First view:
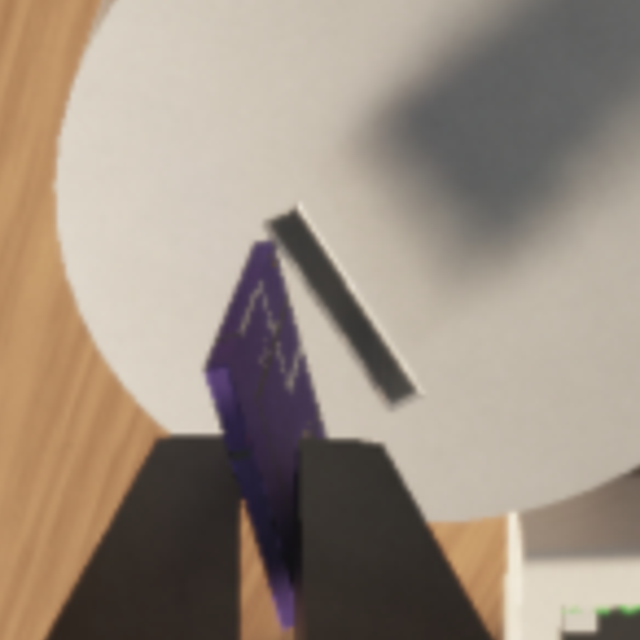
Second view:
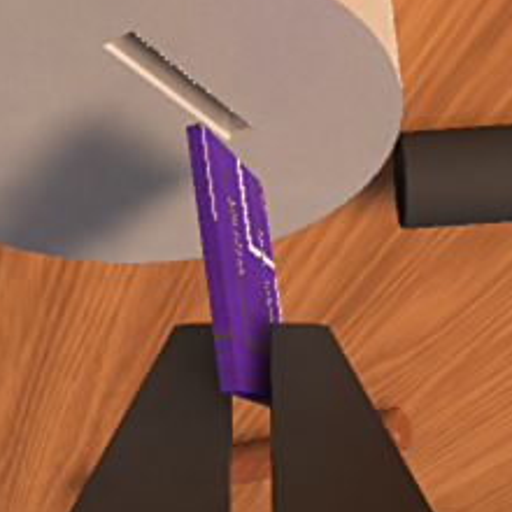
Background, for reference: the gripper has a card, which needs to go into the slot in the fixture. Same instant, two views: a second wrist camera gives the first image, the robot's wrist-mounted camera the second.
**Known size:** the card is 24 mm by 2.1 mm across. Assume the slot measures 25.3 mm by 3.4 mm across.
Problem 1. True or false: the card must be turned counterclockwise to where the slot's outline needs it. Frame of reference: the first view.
True

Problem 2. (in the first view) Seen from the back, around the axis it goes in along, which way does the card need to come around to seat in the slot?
Counterclockwise

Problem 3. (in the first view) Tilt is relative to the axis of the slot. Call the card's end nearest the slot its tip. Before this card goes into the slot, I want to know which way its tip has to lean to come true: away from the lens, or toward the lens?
Toward the lens

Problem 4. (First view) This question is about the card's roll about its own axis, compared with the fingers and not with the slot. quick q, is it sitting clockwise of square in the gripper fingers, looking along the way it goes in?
no

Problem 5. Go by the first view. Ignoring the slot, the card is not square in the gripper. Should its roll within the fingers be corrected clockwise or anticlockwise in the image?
Clockwise

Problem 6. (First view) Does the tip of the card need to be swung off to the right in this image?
No.

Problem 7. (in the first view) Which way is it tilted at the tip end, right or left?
right

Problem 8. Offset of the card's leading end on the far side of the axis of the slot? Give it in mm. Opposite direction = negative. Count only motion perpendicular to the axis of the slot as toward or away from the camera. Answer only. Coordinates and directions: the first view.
-0.9

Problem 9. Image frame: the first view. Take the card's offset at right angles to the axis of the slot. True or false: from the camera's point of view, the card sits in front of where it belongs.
True

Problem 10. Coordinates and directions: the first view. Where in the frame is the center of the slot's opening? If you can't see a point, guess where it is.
(346, 312)

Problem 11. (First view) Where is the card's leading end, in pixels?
(295, 355)

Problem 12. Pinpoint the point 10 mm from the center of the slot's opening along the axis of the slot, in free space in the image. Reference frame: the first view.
(345, 366)

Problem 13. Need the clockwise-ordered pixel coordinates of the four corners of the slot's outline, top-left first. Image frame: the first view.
(267, 225), (297, 209), (419, 394), (391, 407)

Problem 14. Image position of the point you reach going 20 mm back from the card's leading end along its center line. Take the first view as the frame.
(272, 440)

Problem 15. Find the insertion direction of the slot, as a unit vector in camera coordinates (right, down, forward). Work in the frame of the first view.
[0.04, -0.64, 0.77]

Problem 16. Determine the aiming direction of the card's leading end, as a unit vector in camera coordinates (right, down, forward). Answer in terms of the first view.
[0.11, -0.48, 0.87]

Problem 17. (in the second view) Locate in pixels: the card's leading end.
(226, 156)

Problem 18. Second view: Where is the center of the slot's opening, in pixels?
(184, 90)

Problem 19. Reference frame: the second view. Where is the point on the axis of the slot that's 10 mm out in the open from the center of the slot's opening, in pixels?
(187, 157)

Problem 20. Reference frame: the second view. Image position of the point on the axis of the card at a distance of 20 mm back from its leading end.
(247, 307)

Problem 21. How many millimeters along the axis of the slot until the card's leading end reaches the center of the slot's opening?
9.7 mm

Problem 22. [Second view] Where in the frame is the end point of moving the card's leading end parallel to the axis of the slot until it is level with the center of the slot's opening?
(223, 92)

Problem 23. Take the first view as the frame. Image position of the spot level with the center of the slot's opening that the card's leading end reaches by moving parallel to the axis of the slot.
(297, 303)

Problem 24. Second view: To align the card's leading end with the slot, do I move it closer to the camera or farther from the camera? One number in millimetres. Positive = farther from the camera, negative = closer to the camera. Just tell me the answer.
-0.6

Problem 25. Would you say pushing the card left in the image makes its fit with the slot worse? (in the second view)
No

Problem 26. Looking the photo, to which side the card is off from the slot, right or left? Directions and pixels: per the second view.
Right
